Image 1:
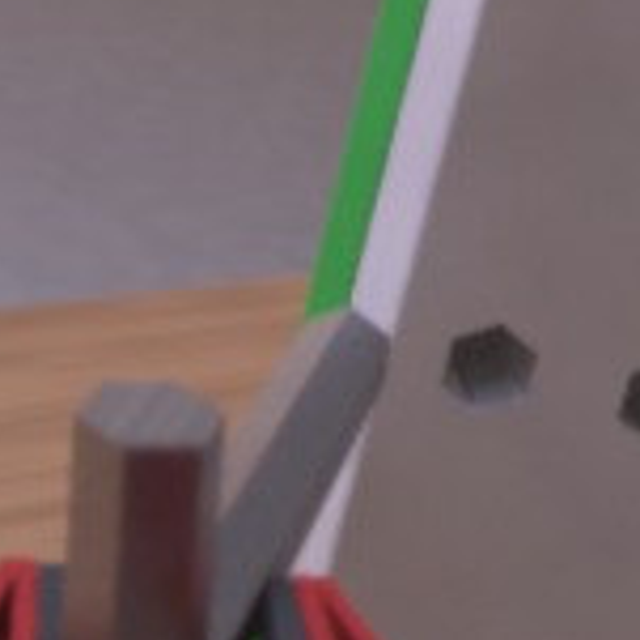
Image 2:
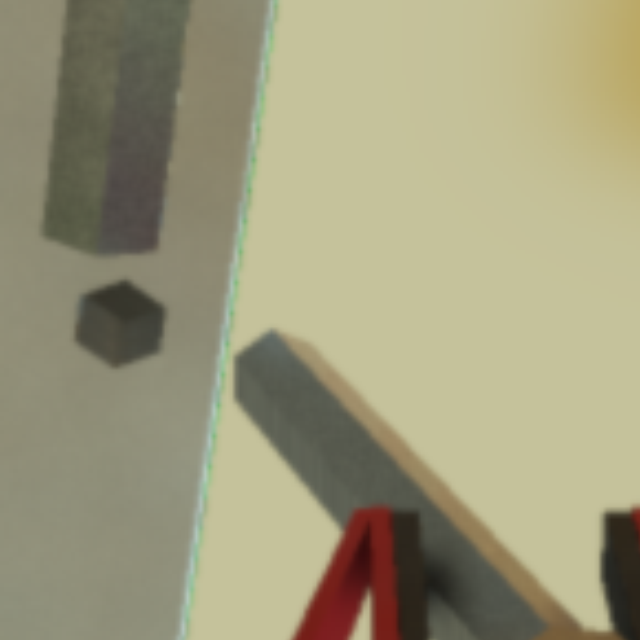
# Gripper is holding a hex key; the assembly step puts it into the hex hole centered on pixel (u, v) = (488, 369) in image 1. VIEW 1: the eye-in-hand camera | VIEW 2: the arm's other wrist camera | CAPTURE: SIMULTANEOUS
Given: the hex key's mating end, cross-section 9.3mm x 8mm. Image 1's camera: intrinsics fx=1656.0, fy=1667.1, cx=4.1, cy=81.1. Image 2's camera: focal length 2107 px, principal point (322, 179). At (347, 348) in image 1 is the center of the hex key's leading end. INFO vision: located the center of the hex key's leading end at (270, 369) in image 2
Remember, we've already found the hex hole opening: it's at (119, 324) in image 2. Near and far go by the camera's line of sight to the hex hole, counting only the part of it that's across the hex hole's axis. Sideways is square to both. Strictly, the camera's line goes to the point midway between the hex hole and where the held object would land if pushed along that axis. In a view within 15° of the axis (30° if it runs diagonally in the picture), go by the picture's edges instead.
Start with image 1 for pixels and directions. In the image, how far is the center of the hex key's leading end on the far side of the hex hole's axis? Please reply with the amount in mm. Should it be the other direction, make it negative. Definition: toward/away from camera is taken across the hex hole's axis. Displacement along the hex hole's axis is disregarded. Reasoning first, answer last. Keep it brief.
Image 1: tip at (347, 348), hex hole at (488, 369)
Image 2: tip at (270, 369), hex hole at (119, 324)
Let g be the gap along the axis, d the offset away from image 1's camera, and s the offset to the right in image 1
s ≈ -11.4 mm
In image 1 it looks -7.7 mm out along the axis: 0.47 g + 0.88 d + 0.06 s = -7.7
In image 2 it looks 1.3 mm out along the axis: 0.43 g - 0.66 d + 0.61 s = 1.3
Solving: g = 3.8 mm, d = -10.0 mm
=> -10.0
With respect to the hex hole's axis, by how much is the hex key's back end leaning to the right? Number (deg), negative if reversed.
-19
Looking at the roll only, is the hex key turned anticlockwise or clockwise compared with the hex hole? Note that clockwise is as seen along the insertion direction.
Anticlockwise
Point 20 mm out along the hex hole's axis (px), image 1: (544, 466)
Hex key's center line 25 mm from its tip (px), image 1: (281, 463)
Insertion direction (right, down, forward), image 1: [0.04, -0.26, 0.97]
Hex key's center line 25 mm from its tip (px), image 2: (370, 481)
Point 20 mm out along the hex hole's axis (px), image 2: (99, 417)
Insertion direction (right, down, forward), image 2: [0.00, -0.36, 0.93]
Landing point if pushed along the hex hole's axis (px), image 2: (271, 352)
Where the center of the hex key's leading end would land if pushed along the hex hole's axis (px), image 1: (341, 332)
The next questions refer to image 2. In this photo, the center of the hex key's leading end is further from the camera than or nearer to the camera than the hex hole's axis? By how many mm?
Further, 1.0 mm
